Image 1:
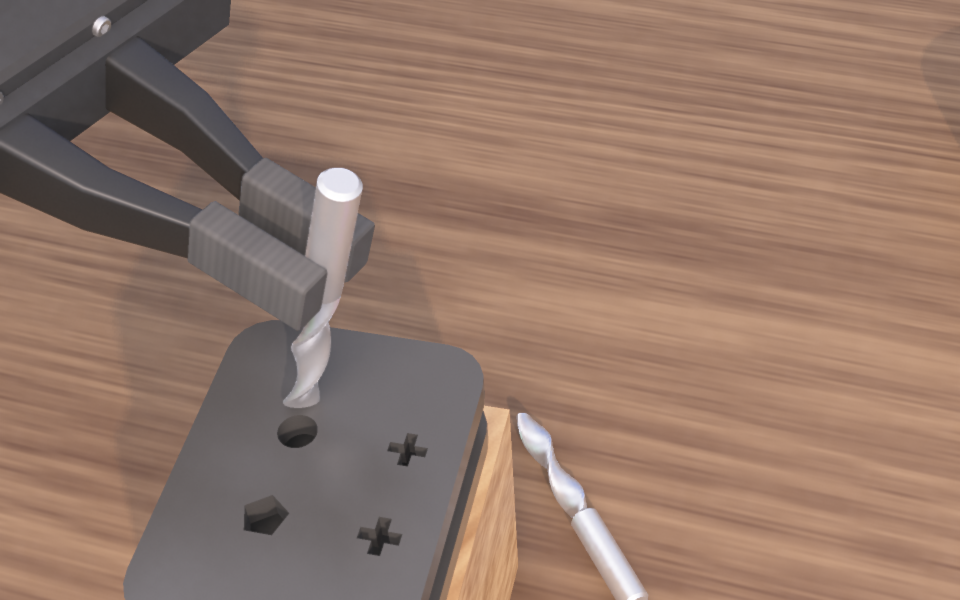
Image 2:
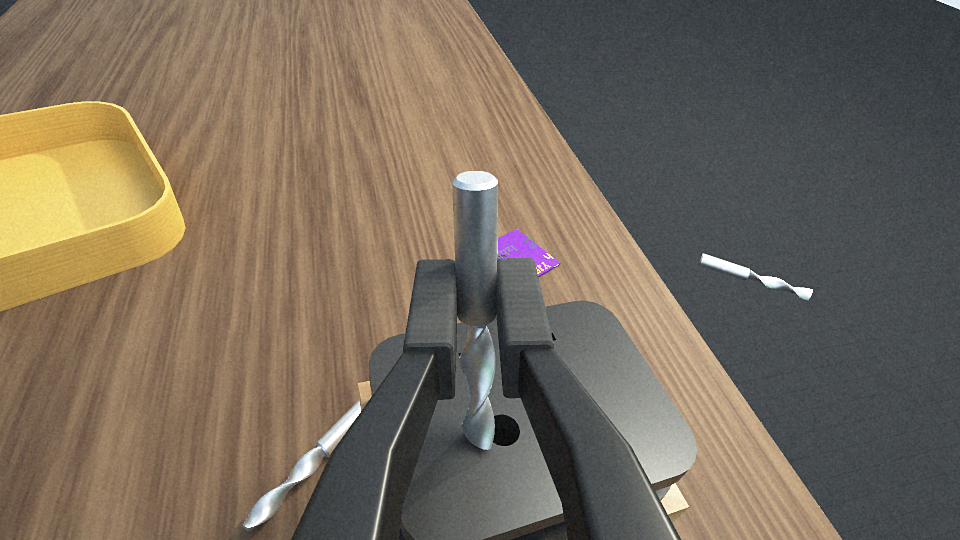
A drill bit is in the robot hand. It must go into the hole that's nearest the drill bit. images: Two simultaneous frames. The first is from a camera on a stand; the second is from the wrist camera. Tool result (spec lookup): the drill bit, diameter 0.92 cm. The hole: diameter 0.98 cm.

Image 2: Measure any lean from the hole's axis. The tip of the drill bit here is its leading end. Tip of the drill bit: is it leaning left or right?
Right.
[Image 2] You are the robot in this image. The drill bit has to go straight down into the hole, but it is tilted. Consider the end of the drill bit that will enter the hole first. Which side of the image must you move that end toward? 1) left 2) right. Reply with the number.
1
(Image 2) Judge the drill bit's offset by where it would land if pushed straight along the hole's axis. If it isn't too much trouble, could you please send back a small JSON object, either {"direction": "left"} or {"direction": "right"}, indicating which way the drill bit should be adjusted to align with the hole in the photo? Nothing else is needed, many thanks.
{"direction": "right"}
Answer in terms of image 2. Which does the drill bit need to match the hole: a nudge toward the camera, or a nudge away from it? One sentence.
It needs a nudge away from the camera.
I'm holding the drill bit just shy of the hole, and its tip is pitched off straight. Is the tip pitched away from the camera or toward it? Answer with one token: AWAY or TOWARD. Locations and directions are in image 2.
TOWARD
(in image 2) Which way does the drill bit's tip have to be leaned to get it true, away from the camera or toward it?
Away
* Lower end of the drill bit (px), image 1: [301, 400]
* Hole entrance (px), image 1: [297, 431]
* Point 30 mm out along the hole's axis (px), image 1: [277, 352]
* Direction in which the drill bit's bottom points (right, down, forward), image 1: [-0.20, 0.63, 0.75]
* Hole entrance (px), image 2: [502, 430]
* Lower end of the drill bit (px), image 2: [478, 439]
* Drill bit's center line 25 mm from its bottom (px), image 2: [477, 372]
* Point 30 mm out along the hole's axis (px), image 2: [520, 369]
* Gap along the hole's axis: 1.2 mm
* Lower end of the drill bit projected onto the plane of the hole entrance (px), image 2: [477, 441]
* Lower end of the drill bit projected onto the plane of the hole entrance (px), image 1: [302, 403]
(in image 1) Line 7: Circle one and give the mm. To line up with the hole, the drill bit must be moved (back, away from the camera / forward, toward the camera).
Forward, toward the camera, 7.9 mm
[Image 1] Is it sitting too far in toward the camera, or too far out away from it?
Too far out away from it
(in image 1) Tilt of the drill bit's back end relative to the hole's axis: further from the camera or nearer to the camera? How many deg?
5 degrees nearer
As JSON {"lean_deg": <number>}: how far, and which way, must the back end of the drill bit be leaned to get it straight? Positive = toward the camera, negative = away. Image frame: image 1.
{"lean_deg": -5}
